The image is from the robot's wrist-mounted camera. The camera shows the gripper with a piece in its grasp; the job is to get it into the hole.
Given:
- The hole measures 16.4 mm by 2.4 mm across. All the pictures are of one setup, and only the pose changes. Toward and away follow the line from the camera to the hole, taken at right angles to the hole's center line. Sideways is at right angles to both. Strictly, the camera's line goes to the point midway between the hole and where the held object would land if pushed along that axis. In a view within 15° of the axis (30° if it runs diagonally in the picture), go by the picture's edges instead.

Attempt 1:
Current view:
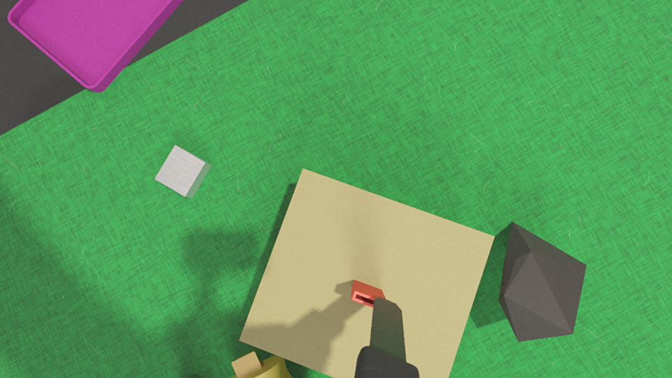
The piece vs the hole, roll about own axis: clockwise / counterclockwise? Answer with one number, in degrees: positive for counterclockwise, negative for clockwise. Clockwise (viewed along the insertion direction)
-3

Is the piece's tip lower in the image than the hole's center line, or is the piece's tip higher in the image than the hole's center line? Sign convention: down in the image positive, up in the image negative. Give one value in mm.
-0.7

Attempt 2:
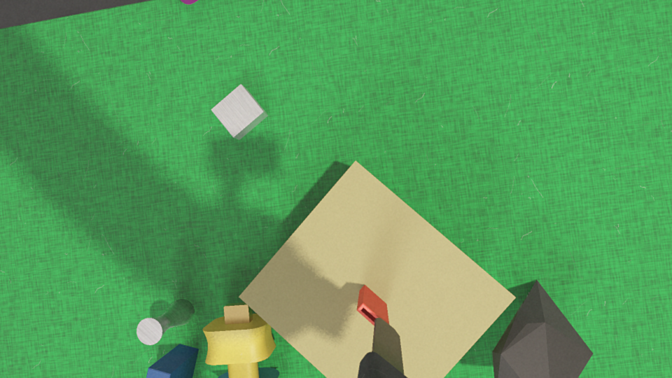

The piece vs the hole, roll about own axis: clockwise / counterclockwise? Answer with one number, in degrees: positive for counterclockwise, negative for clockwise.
4

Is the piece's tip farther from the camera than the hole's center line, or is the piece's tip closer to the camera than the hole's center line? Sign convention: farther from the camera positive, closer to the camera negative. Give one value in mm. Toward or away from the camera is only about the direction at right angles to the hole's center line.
2.7

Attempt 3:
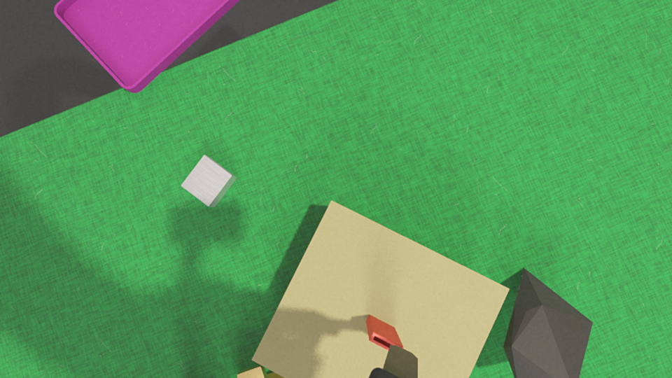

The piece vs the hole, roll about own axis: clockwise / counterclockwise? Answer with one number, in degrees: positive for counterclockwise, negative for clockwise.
3

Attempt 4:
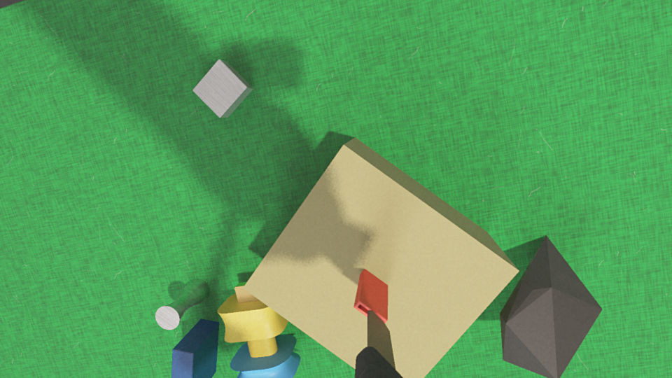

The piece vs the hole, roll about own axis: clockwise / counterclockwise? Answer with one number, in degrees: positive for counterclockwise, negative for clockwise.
-9

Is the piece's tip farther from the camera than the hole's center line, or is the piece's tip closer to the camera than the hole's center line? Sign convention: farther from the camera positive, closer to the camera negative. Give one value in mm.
0.3

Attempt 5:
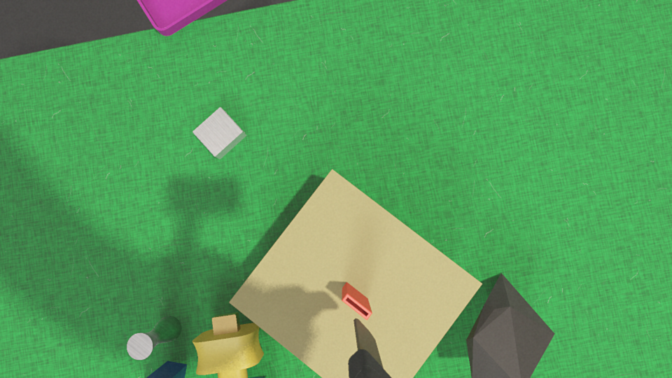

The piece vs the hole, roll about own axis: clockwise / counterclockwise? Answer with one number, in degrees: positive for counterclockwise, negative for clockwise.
-9

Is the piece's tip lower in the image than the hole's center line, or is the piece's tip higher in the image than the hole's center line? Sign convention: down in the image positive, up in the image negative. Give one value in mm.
5.2
